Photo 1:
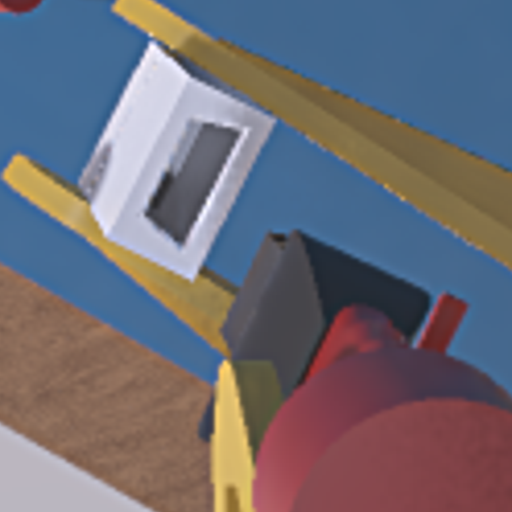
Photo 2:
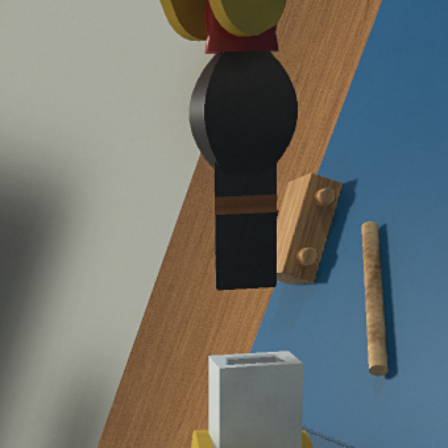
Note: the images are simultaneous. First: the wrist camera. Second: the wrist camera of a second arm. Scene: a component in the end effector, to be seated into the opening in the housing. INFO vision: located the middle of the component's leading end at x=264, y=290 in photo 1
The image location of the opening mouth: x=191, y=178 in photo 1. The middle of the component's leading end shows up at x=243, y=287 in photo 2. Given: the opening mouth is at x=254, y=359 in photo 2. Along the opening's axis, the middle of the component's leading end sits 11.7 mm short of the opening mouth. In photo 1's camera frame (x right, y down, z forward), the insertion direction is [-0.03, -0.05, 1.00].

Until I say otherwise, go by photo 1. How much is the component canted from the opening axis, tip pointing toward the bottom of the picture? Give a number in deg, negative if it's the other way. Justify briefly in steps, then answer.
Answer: Tip at x=264, y=290
50 mm back along its center line: x=394, y=486
If it were straight, that would be at x=430, y=503
The difference has a component of 17.9 px toward the top of the picture
At about 22.5 px/mm, that's 17.9 / 22.5 = 0.8 mm
Its back end leans asin(0.8 / 50) = 1° that way, so its tip points toward the bottom of the picture
Final answer: +1
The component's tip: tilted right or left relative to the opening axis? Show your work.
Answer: Tip at x=264, y=290
50 mm back along its center line: x=394, y=486
If it were straight, that would be at x=430, y=503
The difference has a component of 35.9 px left
At about 22.84 px/mm, that's 35.9 / 22.84 = 1.6 mm
Its back end leans asin(1.6 / 50) = 2° that way, so its tip points right
Final answer: Right
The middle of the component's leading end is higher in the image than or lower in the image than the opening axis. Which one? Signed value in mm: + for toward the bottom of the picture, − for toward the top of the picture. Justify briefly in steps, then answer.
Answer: Tip at x=264, y=290, opening at x=191, y=178
Gap along the axis ≈ 11.7 mm
Pushed straight in, it lands at x=238, y=256
Its miss has a component of 78.3 px toward the bottom of the picture
Scale that way ≈ 15.12 px/mm
Offset = 78.3 / 15.12 = 5.2 mm
Final answer: +5.2
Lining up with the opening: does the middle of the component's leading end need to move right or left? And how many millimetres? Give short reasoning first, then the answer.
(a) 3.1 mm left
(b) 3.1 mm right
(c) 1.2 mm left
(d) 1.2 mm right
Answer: Tip at x=264, y=290, opening at x=191, y=178
Gap along the axis ≈ 11.7 mm
Pushed straight in, it lands at x=238, y=256
Its miss has a component of 47.7 px right
Scale that way ≈ 15.3 px/mm
Offset = 47.7 / 15.3 = 3.1 mm
Final answer: a
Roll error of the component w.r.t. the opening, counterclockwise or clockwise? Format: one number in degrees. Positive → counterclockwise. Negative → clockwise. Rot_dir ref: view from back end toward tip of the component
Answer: +2
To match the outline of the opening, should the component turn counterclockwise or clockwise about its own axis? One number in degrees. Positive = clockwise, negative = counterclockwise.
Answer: +2
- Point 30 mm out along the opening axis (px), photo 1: x=256, y=259
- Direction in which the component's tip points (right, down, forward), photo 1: [0.00, -0.04, 1.00]
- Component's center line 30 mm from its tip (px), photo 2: x=241, y=57
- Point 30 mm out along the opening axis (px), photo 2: x=256, y=146
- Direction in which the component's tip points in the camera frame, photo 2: [0.03, 0.99, 0.16]
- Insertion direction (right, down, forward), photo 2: [0.03, 0.98, 0.19]
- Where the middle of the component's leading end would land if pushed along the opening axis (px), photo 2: x=242, y=371
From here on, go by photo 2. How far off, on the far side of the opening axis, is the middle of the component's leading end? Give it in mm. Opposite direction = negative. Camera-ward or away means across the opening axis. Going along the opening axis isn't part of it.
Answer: -5.8
